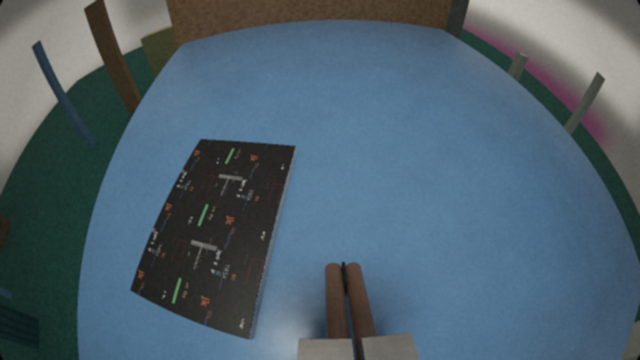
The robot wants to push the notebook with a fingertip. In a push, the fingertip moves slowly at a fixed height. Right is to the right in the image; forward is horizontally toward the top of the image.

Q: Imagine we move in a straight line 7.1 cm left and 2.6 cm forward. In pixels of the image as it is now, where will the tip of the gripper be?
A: [236, 227]

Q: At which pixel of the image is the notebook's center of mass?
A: [214, 218]

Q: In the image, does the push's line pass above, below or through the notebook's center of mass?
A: Through it

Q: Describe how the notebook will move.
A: It slides along with almost no turn.

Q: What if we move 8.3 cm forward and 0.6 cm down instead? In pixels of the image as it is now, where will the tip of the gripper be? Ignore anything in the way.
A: [336, 168]

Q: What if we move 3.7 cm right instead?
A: [401, 265]

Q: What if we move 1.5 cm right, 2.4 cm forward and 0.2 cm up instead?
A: [364, 231]
